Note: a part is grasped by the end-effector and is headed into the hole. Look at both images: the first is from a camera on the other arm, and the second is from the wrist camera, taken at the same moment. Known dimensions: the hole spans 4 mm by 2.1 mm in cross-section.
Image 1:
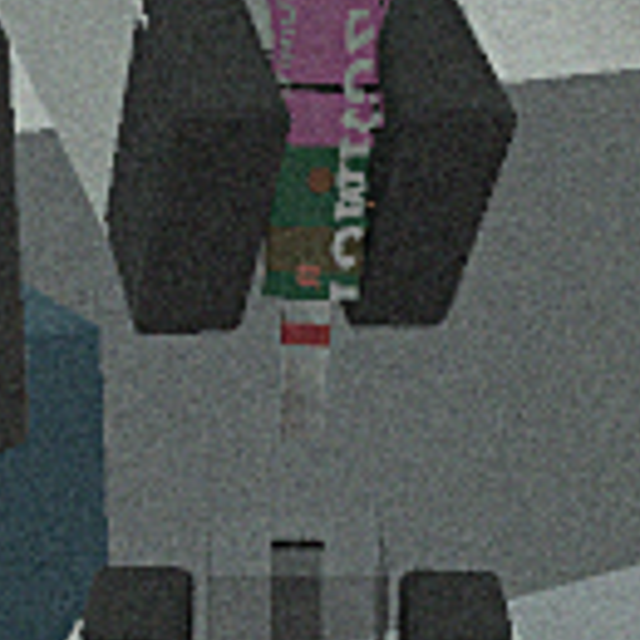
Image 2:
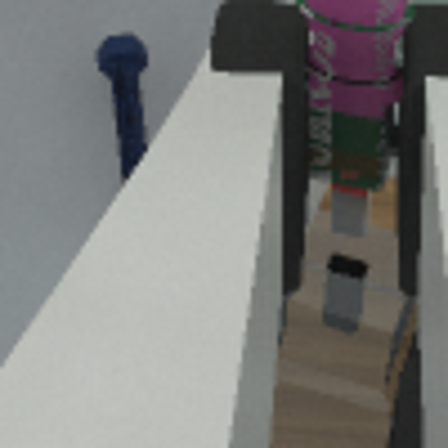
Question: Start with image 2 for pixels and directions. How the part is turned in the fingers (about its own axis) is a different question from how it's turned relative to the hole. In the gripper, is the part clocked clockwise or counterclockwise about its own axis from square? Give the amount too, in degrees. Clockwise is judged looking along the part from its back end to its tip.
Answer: Can't tell exactly from this view: probably between 27° clockwise and 8° counterclockwise. A closer look or another angle would help.
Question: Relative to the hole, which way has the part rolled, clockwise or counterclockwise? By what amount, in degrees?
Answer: Hard to tell from this view: somewhere between 12° clockwise and 24° counterclockwise. A closer look or another angle would help.
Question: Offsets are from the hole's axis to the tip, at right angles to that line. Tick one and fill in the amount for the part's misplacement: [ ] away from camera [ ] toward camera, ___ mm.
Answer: Toward camera, 1.0 mm
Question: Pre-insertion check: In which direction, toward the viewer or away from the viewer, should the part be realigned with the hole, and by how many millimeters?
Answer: Away from the viewer, 1.0 mm
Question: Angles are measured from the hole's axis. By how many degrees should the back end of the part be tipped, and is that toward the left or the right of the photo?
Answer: 3°, toward the right.
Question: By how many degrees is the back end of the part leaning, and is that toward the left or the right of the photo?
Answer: 3°, toward the left.
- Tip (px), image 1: (298, 436)
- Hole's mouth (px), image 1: (297, 543)
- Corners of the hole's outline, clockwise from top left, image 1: (271, 538), (322, 538), (323, 549), (271, 549)
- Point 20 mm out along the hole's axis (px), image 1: (300, 297)
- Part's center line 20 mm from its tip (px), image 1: (315, 177)
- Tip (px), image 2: (349, 228)
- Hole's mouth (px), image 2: (347, 266)
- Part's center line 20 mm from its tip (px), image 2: (351, 108)
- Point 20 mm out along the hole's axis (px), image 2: (361, 154)
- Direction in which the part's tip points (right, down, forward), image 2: [-0.01, 0.65, 0.76]
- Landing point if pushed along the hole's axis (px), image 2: (344, 274)
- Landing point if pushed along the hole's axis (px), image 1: (297, 538)
